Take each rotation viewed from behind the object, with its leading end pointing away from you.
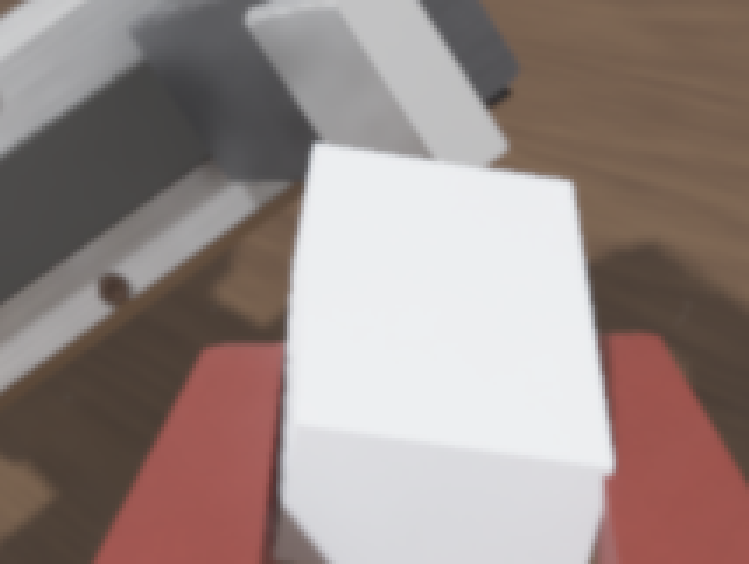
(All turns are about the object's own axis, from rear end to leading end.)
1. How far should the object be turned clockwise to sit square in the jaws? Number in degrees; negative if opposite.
-11.5
